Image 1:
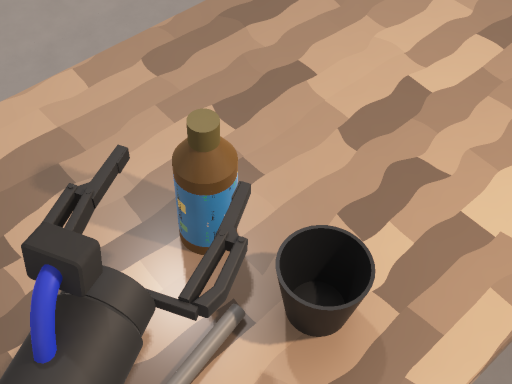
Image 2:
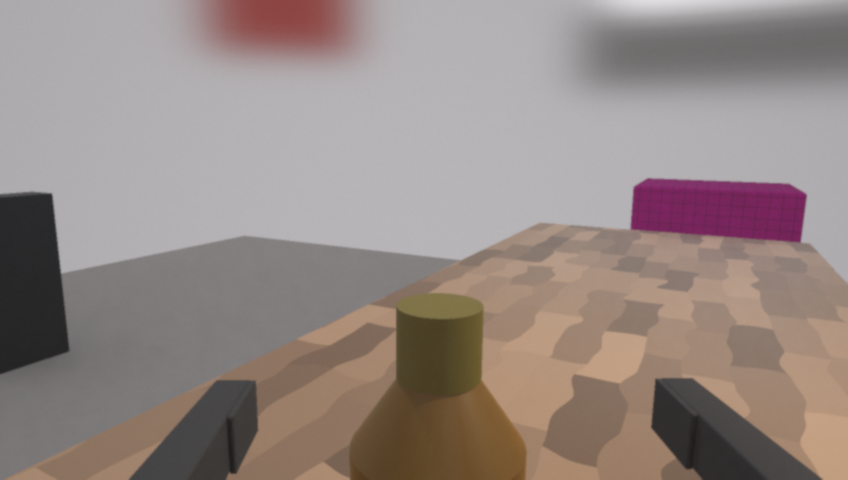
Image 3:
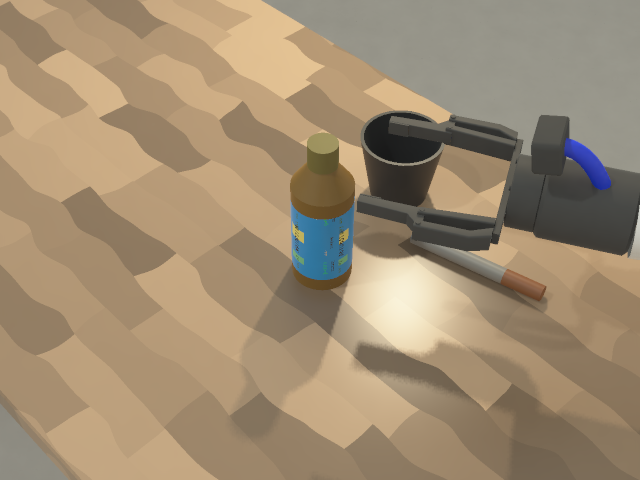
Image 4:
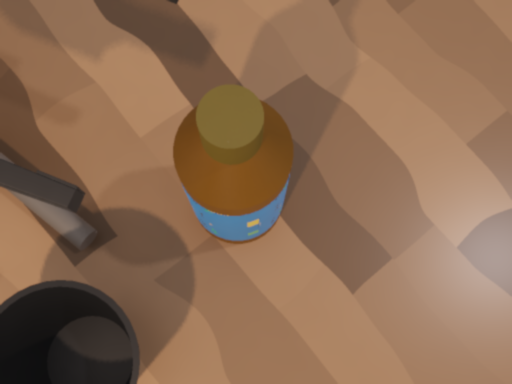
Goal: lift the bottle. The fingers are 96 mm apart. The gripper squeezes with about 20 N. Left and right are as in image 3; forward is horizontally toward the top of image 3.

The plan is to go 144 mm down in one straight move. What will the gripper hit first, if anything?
The marker
